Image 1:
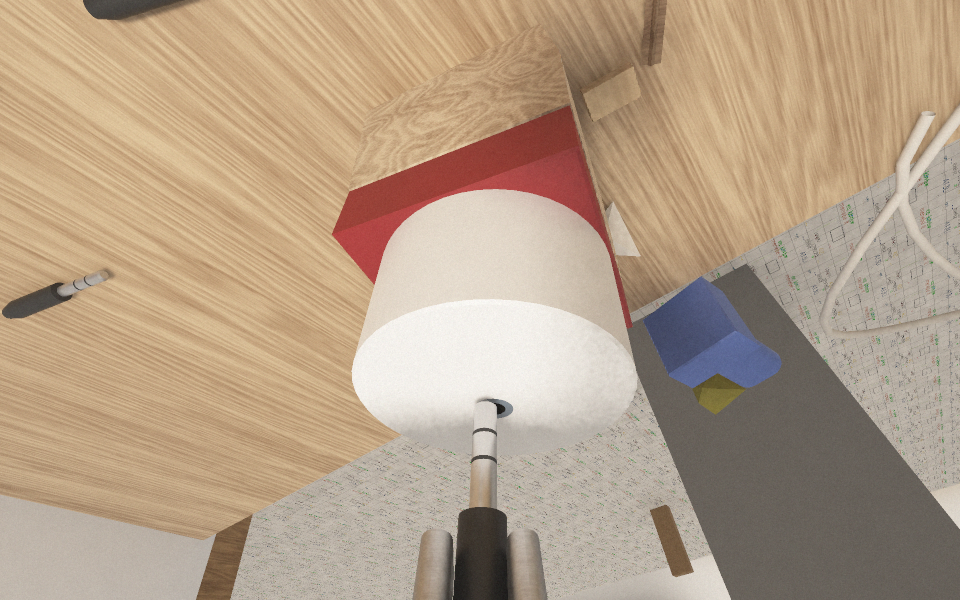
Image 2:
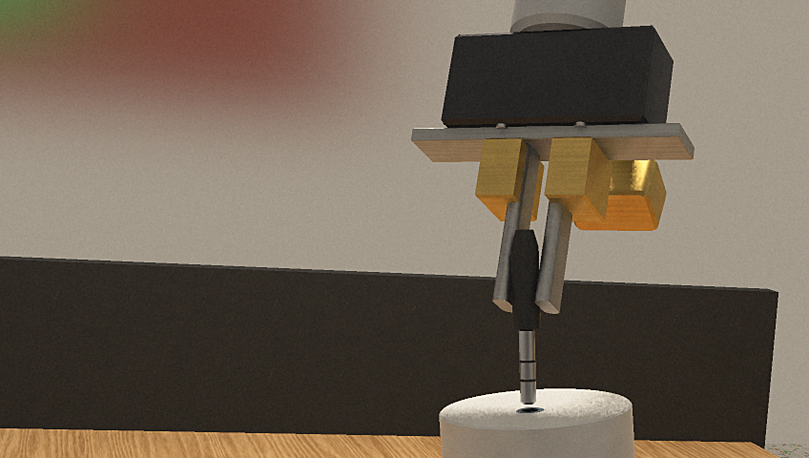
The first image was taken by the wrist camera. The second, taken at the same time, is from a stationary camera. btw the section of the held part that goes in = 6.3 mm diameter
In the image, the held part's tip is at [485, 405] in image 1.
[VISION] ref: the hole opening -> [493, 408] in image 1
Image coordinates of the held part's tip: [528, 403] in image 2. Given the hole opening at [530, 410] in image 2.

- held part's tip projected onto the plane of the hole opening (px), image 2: [528, 407]
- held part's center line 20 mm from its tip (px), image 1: [483, 475]
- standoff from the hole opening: 2 mm
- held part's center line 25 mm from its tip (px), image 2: [526, 340]
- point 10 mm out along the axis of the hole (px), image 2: [528, 385]
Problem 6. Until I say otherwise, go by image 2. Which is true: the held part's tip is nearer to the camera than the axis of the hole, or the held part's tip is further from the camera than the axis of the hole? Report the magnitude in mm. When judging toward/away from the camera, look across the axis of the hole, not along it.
5 mm further
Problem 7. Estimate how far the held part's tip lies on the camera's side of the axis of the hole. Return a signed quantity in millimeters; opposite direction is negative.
-5
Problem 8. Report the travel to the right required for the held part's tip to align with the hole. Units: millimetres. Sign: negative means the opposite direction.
1
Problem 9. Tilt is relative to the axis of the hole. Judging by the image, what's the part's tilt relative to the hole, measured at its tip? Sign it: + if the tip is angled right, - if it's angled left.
-2.4°
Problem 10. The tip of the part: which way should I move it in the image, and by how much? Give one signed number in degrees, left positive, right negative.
-2.4°
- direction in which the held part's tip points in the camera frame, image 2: [0.02, 1.00, 0.01]
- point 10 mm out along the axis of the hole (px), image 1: [493, 442]
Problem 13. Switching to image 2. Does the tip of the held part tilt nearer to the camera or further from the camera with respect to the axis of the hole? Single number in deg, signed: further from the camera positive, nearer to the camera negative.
-4.6
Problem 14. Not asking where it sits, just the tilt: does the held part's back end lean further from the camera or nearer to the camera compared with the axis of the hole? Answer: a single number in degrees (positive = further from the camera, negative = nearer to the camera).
4.6
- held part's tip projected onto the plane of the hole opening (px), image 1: [485, 400]
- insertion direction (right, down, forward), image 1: [0.04, -0.73, 0.68]
